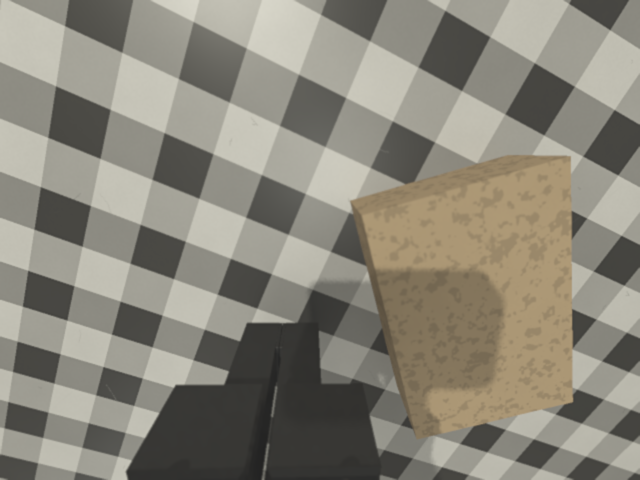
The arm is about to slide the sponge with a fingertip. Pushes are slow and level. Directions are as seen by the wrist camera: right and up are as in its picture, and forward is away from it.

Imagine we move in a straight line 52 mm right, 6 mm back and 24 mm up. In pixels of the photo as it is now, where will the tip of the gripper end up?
(416, 281)

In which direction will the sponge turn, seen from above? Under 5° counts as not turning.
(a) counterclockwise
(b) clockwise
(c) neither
b
